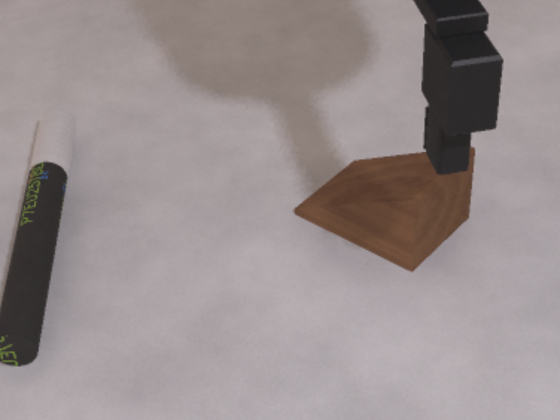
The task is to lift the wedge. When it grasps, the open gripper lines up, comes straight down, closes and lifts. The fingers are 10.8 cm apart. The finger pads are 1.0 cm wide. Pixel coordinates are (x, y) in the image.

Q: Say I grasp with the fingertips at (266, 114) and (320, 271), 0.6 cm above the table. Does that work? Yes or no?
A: No
